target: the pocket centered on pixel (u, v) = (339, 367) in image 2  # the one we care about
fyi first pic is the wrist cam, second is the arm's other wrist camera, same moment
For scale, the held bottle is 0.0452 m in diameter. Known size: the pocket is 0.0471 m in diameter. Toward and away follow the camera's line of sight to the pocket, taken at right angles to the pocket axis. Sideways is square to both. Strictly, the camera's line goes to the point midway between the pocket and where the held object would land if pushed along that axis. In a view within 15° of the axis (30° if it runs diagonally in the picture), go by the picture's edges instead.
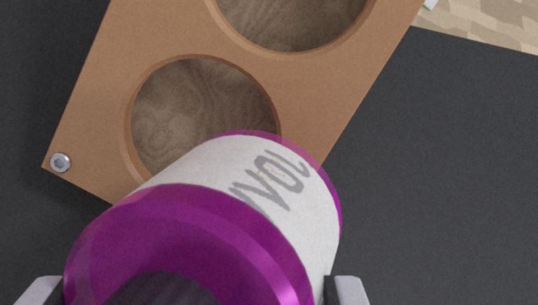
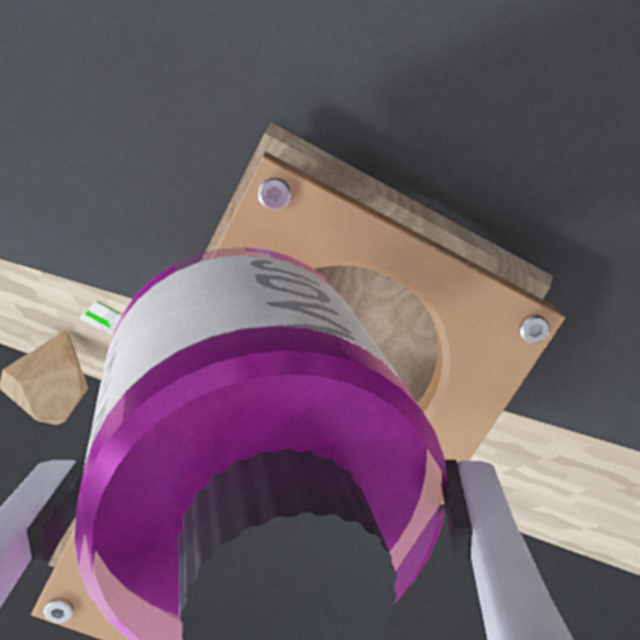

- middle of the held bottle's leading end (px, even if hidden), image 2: (238, 363)
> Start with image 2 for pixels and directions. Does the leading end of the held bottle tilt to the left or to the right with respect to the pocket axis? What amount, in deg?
11 degrees left
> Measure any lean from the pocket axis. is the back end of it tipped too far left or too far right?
right
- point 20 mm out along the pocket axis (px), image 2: (343, 411)
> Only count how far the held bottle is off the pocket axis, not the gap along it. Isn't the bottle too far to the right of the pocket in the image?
No
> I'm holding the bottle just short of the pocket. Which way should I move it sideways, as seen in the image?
Right.
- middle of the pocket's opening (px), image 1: (198, 138)
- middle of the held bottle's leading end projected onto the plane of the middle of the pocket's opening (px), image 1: (263, 179)
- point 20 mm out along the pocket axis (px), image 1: (182, 159)
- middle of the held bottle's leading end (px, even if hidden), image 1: (255, 211)
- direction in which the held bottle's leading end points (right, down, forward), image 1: [0.26, -0.29, 0.92]
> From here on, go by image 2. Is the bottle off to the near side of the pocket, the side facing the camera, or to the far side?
near
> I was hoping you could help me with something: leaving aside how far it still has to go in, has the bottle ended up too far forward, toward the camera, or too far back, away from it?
forward
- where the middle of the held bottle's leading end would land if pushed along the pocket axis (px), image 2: (249, 317)
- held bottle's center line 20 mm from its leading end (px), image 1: (229, 248)
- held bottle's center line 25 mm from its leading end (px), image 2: (253, 431)
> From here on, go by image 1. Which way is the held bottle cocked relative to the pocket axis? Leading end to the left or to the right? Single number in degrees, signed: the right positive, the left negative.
10
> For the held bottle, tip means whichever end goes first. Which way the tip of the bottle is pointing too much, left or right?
It points too much to the right.
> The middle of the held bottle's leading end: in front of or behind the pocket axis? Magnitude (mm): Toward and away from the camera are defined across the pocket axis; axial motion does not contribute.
3.5 mm behind
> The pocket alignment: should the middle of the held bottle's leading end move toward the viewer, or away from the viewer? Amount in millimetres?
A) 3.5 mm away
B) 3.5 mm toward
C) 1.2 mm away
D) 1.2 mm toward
B
